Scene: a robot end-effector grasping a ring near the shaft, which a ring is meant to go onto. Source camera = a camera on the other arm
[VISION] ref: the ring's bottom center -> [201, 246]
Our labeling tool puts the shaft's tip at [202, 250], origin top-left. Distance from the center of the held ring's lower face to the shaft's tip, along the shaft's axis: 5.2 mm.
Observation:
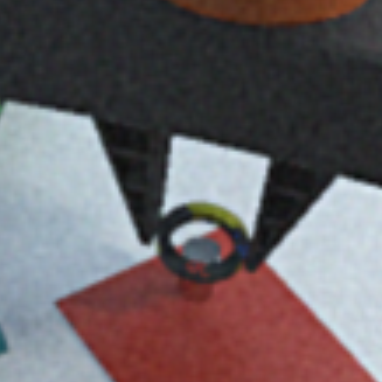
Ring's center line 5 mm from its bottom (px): [203, 236]
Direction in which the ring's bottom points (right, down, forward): [0.01, 0.50, 0.87]
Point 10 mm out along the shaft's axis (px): [205, 229]
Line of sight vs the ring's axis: 40°
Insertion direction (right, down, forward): [-0.01, 0.57, 0.82]
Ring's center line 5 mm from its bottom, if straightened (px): [203, 236]
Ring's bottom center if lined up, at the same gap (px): [203, 239]
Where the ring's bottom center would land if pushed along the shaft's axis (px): [199, 257]

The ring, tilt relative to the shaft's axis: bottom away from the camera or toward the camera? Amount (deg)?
Away, 5°

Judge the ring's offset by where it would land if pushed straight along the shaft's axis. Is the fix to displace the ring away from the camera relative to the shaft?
Yes

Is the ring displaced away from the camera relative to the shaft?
No
